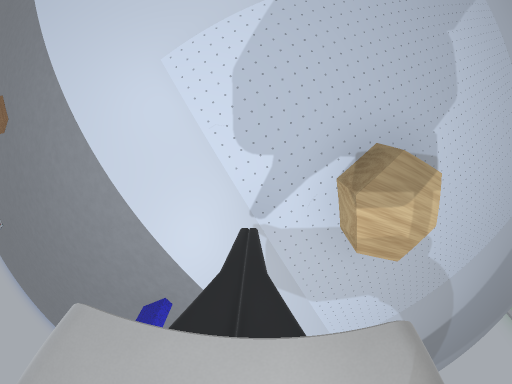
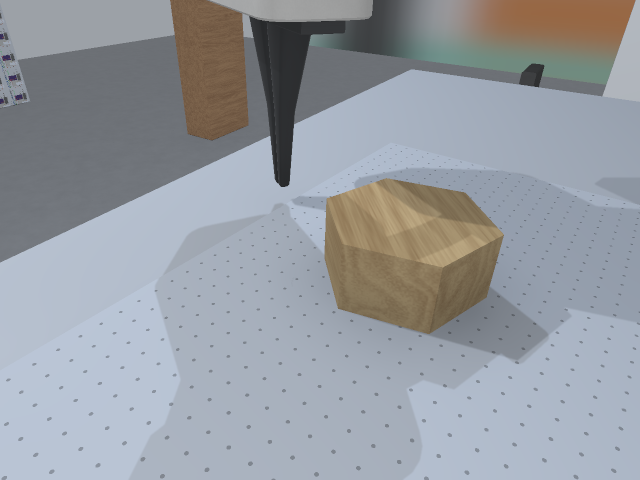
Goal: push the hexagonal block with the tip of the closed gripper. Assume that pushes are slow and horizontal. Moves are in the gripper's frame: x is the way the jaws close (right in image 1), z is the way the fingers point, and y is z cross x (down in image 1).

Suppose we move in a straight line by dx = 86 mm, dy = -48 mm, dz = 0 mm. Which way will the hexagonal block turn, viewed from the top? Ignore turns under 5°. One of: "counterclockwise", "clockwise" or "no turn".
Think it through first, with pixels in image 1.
The push goes from (249, 231) to (366, 169).
In image 1, it goes mostly right.
The center of mass is at (390, 203). Projected to the push's height, it's at (386, 199).
The push's line passes above the center of mass.
Pushing right, above the center of mass, turns it clockwise.
Answer: clockwise
